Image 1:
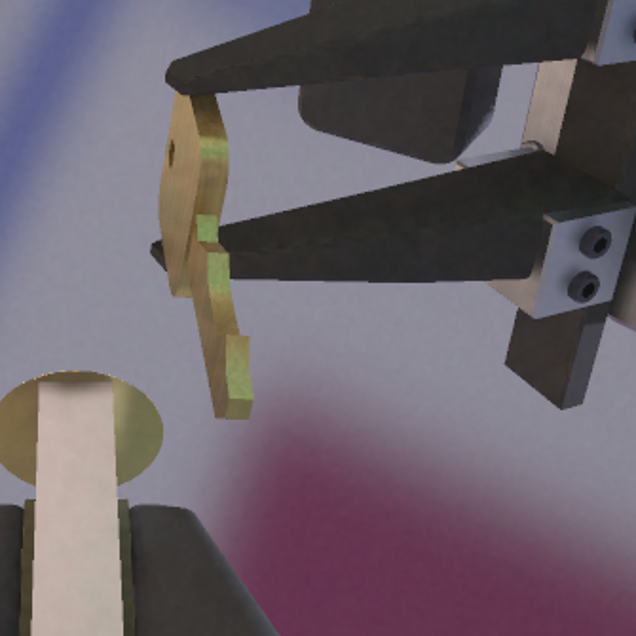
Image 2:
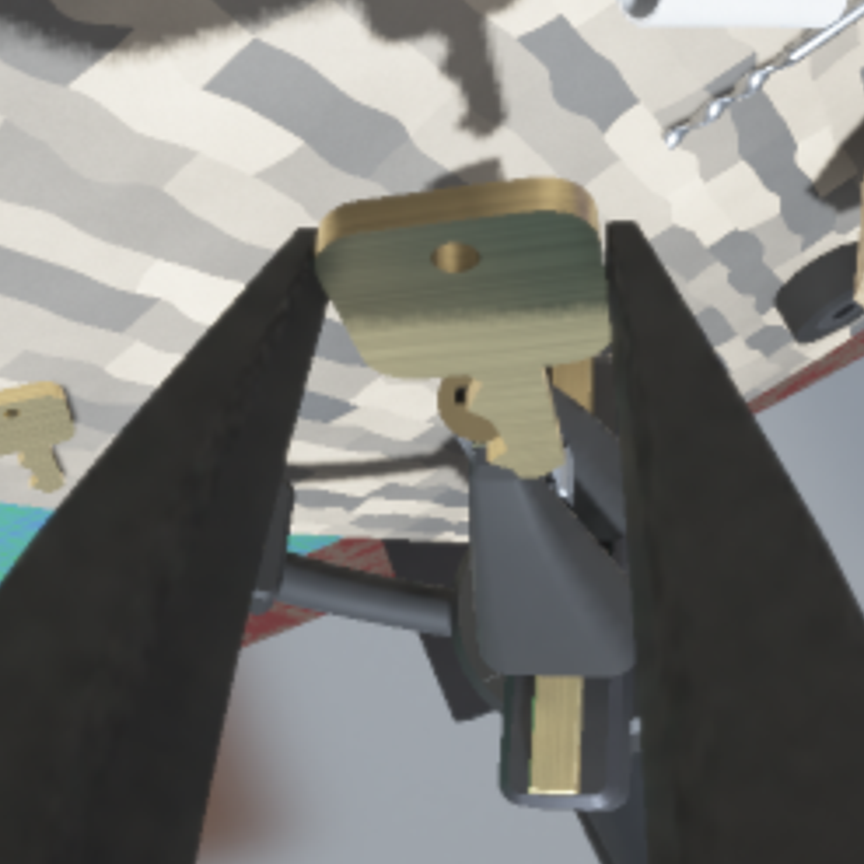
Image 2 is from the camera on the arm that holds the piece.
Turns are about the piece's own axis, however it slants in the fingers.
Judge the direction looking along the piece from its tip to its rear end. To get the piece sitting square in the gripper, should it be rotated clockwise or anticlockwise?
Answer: Anticlockwise

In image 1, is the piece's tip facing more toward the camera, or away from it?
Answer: Toward

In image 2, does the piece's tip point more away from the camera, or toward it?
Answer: Away
